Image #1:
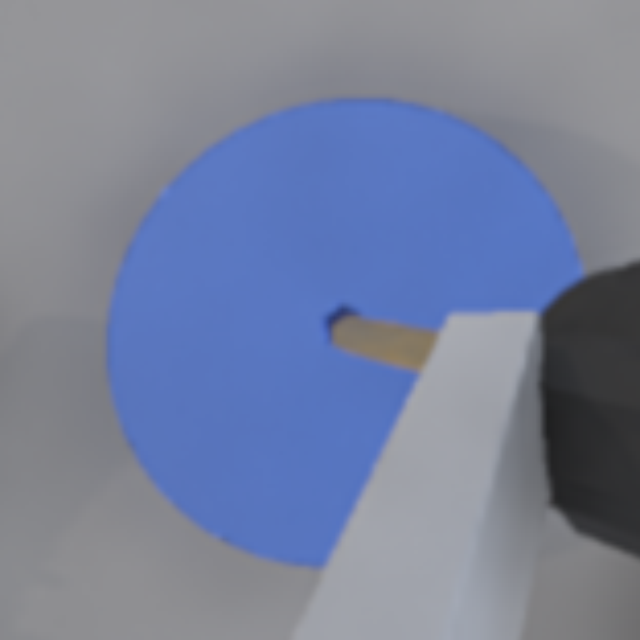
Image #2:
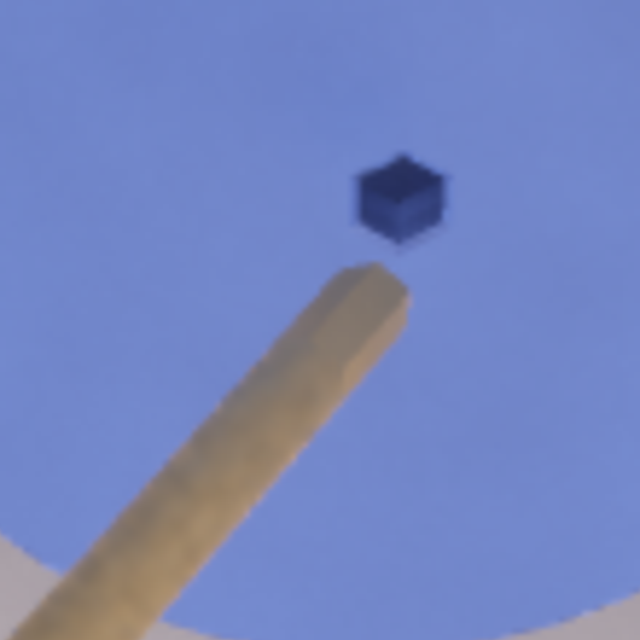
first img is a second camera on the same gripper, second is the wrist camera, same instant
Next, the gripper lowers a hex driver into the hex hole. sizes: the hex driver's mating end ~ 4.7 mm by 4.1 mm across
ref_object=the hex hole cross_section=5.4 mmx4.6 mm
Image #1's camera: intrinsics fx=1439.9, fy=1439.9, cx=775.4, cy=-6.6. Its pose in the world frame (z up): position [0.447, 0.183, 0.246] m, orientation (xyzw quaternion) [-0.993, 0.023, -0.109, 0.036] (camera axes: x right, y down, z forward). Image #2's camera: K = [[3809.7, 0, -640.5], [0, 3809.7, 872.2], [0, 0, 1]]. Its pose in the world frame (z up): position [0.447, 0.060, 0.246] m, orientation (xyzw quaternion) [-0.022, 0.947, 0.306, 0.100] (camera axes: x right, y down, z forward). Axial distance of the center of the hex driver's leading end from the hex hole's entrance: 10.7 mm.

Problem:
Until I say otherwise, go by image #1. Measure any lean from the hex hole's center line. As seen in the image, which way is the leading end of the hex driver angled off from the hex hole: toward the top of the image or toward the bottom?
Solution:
bottom
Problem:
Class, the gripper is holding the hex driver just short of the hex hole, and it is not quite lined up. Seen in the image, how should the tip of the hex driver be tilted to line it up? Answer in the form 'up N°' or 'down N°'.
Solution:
up 3°
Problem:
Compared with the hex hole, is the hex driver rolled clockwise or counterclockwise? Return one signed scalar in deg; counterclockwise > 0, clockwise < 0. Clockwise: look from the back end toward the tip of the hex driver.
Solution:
-6
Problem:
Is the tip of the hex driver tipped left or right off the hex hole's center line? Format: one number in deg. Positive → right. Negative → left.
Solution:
-22
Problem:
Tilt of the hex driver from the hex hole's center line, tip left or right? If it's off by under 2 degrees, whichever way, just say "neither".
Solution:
Left
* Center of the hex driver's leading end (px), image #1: (348, 333)
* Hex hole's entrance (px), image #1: (342, 326)
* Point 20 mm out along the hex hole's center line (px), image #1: (329, 351)
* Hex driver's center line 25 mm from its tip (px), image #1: (419, 349)
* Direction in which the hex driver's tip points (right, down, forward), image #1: [-0.56, 0.12, 0.82]
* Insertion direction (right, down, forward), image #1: [-0.22, 0.08, 0.97]
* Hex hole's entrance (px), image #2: (400, 203)
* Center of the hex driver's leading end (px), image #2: (373, 297)
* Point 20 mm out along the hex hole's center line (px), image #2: (406, 373)
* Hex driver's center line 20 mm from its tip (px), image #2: (223, 469)
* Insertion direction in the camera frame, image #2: [0.20, -0.57, 0.79]
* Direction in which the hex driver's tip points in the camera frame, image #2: [0.55, -0.53, 0.65]
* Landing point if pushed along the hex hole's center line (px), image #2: (371, 210)
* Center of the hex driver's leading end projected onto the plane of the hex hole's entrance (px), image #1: (354, 321)
